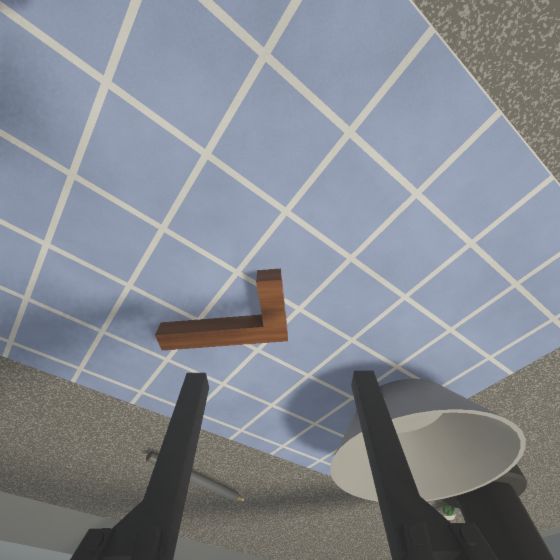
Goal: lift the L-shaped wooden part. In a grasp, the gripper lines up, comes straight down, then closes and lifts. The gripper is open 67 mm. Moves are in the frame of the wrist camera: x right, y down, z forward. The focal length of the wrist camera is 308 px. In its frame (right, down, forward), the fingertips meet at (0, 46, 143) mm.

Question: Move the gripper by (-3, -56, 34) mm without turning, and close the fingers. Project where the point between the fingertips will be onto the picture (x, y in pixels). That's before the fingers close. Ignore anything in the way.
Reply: (274, 262)

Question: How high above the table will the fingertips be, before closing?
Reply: 12 mm

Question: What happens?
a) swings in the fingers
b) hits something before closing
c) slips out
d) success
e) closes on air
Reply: e

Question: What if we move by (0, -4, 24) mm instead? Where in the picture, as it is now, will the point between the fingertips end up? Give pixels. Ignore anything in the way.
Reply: (280, 358)

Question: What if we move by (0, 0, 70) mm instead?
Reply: (280, 346)

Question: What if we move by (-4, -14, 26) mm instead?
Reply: (272, 338)

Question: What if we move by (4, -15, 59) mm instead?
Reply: (286, 327)
